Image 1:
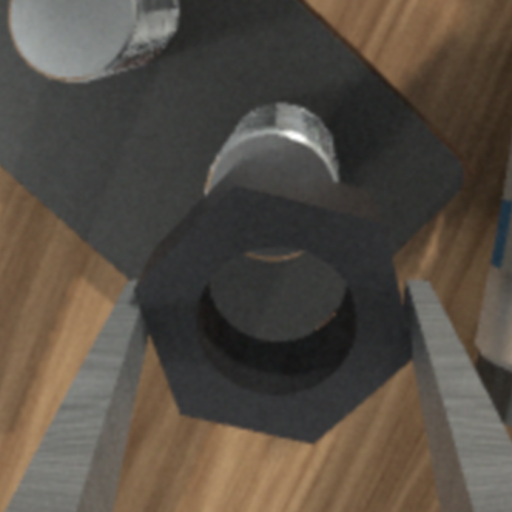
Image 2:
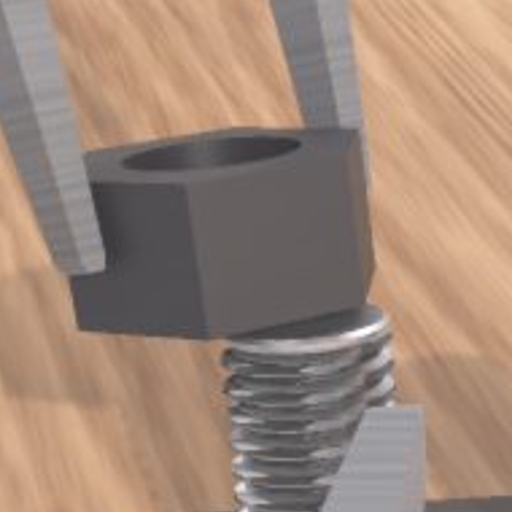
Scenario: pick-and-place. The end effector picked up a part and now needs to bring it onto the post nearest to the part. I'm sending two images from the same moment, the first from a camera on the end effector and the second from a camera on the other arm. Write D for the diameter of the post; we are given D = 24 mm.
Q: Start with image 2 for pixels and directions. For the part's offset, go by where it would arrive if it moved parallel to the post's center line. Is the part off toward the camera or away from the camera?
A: away from the camera
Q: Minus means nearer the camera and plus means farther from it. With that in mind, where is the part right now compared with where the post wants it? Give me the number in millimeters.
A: +11.0 mm
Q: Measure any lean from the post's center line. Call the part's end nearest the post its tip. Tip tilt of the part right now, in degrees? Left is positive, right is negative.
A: -2°
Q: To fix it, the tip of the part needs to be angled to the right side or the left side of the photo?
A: It needs to be angled to the left side.
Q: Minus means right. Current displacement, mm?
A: 9.2 mm
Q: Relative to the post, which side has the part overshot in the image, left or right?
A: Left
